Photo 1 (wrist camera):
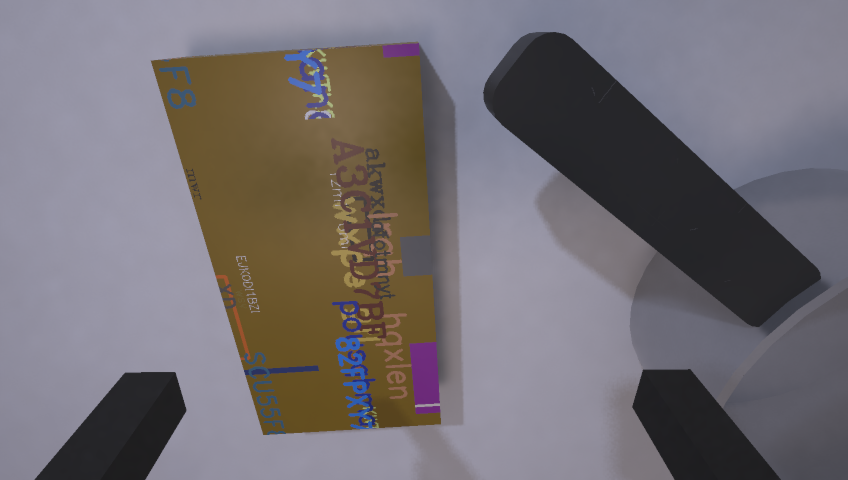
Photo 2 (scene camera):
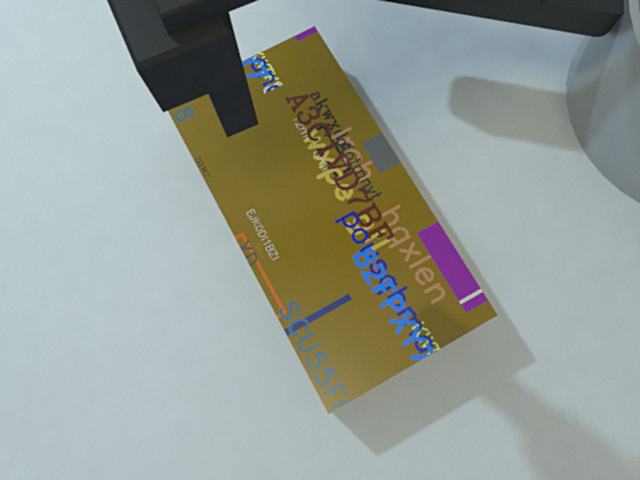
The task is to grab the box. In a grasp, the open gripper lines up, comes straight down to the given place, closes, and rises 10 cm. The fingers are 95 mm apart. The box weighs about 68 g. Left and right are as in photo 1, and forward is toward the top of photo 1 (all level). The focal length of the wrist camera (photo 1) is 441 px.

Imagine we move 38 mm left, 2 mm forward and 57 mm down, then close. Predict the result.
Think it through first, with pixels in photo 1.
Open fingertips: [146, 255] and [440, 256]
Their height above the table: 34 mm
Way in: clear.
Between the pads: nothing. They close 11 mm short of it.
Answer: The fingers miss it, and close on air.
